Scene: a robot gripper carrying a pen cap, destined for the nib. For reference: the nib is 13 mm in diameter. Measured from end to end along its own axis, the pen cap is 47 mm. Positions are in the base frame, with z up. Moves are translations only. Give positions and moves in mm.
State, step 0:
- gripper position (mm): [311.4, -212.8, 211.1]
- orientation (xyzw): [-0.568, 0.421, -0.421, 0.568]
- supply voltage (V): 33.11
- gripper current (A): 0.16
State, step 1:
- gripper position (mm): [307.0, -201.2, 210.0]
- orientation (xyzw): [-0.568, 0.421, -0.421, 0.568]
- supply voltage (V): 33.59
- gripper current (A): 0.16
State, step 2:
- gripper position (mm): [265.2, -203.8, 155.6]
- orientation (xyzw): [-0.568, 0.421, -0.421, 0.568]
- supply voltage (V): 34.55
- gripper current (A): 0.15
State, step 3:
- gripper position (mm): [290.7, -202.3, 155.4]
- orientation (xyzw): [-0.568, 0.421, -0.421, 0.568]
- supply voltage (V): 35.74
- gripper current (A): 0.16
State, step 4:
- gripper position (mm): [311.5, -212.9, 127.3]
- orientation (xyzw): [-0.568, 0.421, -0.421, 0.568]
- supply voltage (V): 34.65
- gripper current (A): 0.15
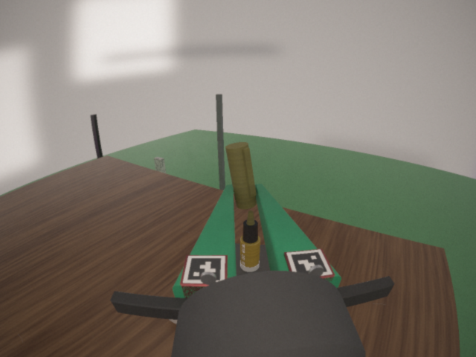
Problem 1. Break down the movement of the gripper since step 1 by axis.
[4.5, -11.7, -82.7]
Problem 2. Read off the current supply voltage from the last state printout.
34.65 V
